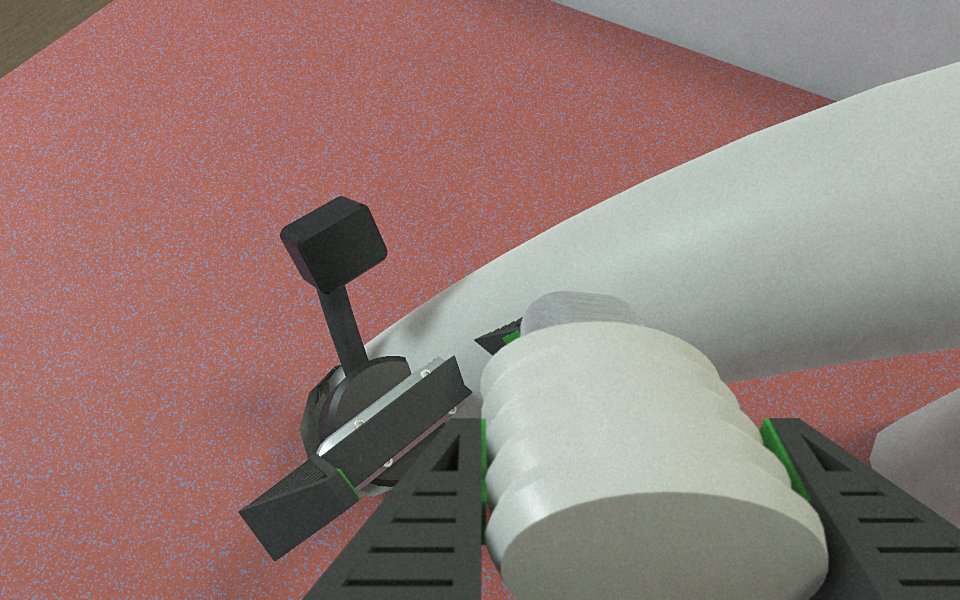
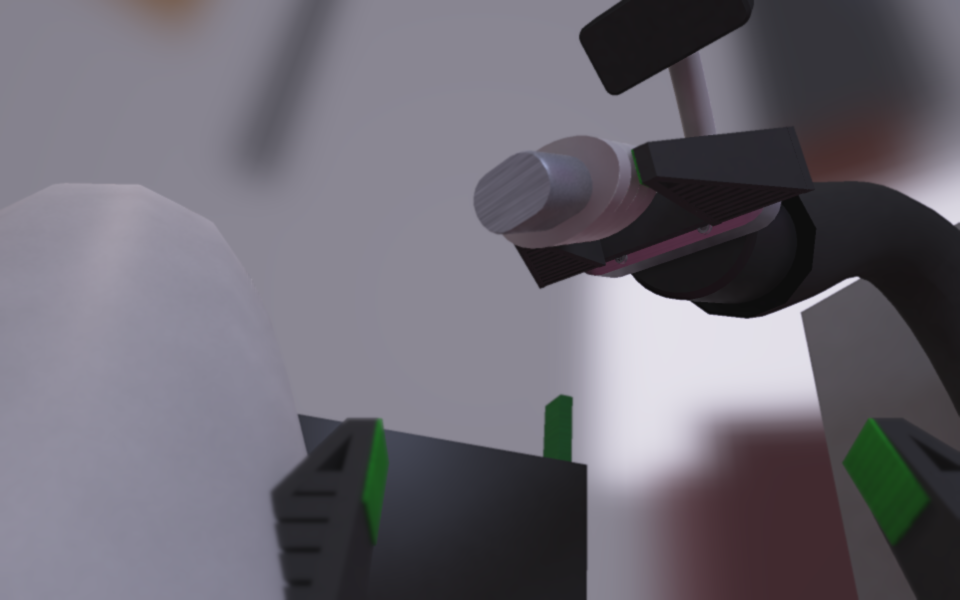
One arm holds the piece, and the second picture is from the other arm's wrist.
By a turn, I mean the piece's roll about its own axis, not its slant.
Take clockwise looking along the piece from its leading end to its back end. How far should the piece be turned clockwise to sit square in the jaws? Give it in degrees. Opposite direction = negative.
+7
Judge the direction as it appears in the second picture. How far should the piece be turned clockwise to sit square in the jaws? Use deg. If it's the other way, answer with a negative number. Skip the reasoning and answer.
+7
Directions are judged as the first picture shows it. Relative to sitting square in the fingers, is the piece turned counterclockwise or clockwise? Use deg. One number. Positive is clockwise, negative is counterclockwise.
+7
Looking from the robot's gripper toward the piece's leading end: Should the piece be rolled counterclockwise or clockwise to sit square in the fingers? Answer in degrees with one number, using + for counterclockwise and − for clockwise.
+7
